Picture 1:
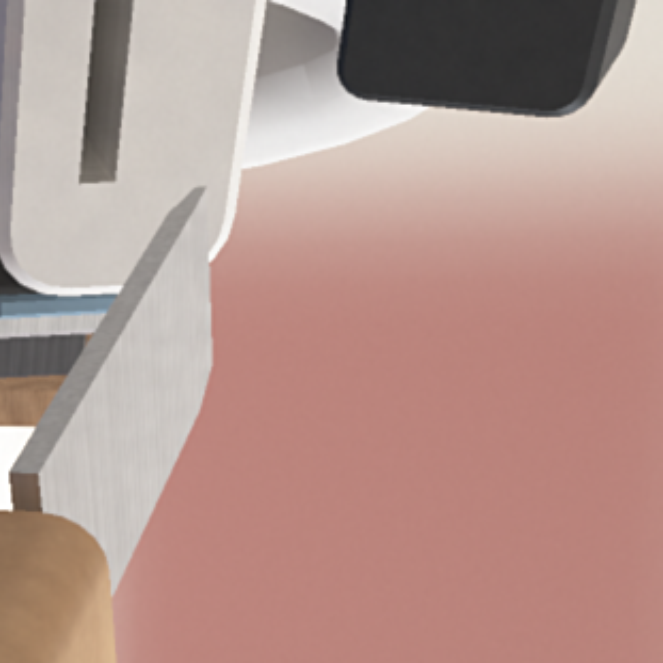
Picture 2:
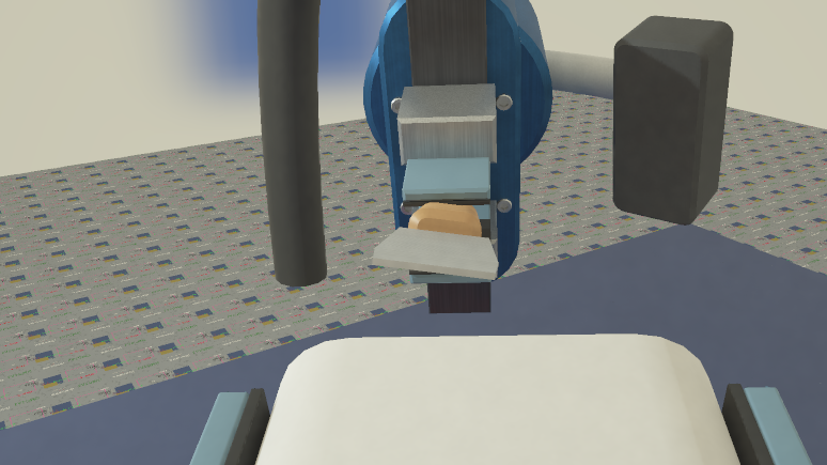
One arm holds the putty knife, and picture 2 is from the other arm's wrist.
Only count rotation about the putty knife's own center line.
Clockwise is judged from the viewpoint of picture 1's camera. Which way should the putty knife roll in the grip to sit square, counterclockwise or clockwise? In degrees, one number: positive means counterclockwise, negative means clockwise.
-9
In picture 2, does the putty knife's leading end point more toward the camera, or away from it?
toward
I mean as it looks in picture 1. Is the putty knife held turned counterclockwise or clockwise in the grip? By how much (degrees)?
9° counterclockwise
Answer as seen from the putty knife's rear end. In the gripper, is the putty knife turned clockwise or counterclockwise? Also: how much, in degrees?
9° counterclockwise
